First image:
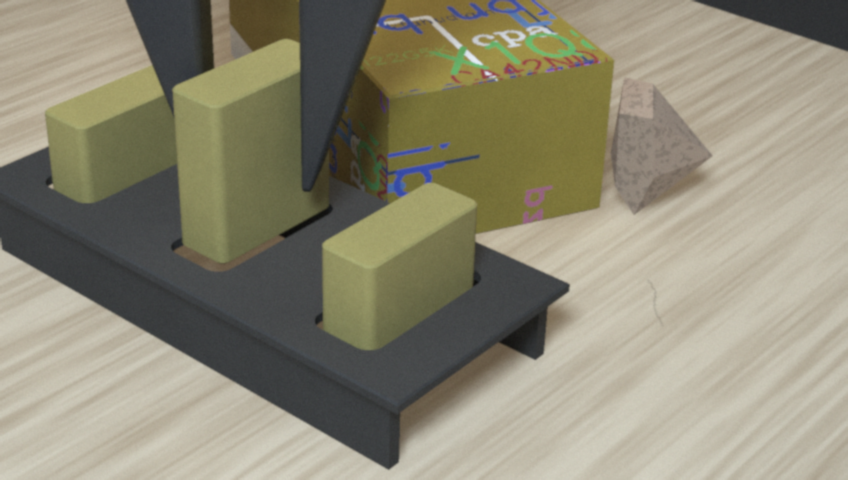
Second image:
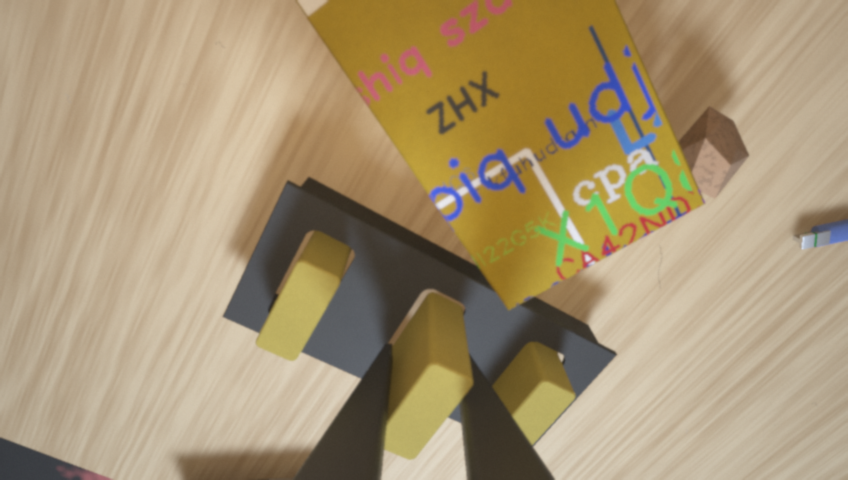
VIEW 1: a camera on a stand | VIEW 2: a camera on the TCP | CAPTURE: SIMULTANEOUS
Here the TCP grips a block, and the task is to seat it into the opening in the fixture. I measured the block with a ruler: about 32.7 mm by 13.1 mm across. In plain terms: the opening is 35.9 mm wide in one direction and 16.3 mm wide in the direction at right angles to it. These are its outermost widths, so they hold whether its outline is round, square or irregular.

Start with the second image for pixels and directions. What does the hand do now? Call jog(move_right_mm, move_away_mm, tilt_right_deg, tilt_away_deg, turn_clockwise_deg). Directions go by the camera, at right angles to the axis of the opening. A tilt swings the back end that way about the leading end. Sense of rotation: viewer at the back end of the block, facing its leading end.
jog(-0.6, 0.9, 0, 0, 0)
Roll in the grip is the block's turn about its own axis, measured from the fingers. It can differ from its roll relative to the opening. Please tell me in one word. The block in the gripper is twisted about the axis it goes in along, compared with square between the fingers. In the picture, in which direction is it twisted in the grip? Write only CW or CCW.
CW
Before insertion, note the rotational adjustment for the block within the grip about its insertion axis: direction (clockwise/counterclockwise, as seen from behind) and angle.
Counterclockwise, 30°
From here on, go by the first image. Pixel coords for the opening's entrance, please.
(253, 227)
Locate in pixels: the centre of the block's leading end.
(257, 224)
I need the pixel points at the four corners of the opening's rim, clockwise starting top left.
(163, 246), (285, 183), (340, 208), (218, 275)
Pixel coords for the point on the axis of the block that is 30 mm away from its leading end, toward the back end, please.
(253, 96)
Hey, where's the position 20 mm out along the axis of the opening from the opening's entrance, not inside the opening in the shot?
(250, 142)
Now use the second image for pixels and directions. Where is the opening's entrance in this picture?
(420, 336)
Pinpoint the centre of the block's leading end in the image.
(422, 335)
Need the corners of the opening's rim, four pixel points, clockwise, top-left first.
(426, 285), (469, 307), (415, 383), (374, 364)
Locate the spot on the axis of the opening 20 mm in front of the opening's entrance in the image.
(420, 377)
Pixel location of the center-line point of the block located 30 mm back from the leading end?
(421, 399)
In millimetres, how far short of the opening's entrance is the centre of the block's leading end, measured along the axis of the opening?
0.1 mm
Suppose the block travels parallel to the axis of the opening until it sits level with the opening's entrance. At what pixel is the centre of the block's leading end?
(422, 334)
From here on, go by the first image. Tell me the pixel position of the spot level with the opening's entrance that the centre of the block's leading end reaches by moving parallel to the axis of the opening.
(257, 225)
